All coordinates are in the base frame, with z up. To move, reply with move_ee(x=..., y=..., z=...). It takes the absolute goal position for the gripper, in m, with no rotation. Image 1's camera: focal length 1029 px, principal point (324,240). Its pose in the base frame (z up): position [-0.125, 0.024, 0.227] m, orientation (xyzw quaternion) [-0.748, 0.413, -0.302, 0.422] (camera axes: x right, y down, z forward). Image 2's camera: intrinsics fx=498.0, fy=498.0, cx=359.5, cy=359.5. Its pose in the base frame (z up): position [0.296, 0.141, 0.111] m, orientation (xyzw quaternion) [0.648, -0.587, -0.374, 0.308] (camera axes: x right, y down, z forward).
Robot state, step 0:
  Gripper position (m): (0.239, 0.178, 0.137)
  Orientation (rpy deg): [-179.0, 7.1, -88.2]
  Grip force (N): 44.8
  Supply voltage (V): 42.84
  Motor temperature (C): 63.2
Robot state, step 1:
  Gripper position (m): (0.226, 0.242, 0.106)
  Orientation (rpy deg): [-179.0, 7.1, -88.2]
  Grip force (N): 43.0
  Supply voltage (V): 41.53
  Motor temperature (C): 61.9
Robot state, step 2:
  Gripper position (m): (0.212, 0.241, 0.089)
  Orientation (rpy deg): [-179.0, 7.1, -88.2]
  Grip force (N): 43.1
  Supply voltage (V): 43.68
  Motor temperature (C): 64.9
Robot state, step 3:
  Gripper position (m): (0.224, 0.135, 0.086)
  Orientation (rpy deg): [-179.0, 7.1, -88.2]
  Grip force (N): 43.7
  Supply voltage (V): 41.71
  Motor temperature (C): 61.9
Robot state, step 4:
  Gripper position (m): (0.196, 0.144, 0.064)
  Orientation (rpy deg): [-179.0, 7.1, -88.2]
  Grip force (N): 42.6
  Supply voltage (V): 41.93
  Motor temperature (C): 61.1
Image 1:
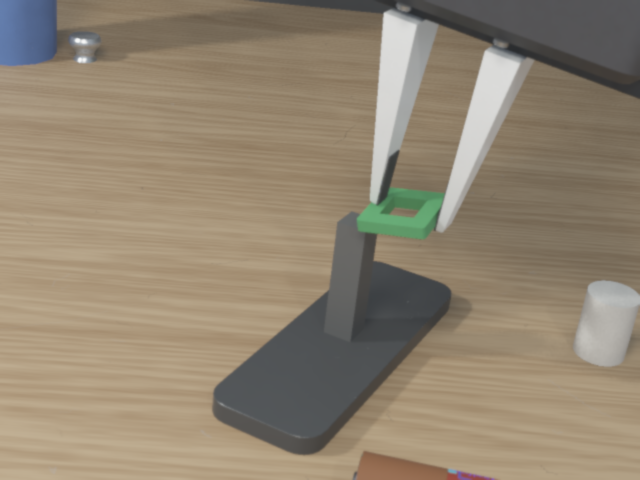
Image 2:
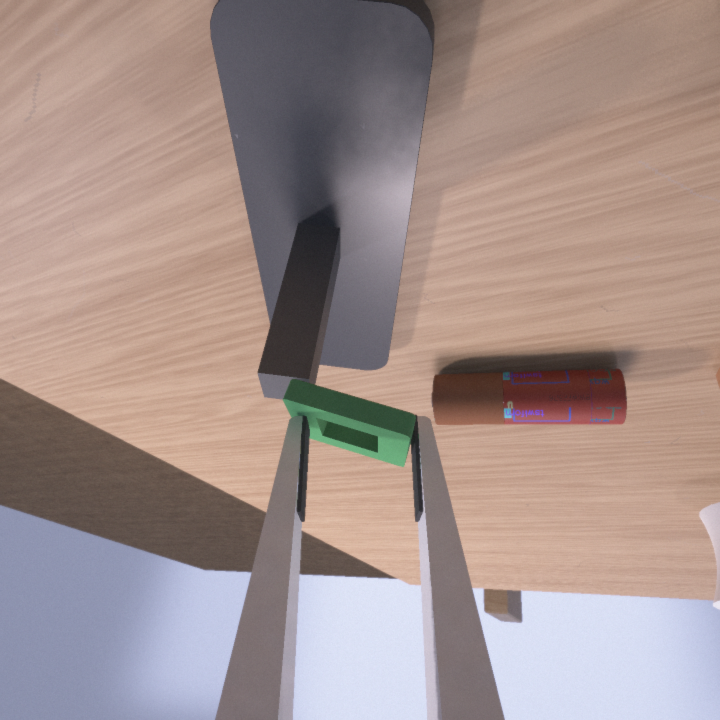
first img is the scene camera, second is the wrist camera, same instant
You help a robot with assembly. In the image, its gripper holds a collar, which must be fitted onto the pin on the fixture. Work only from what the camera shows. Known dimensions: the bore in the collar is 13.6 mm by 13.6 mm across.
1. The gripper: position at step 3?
(0.224, 0.135, 0.086)
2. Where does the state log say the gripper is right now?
(0.196, 0.144, 0.064)
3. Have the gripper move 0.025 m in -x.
move_ee(x=0.171, y=0.144, z=0.064)
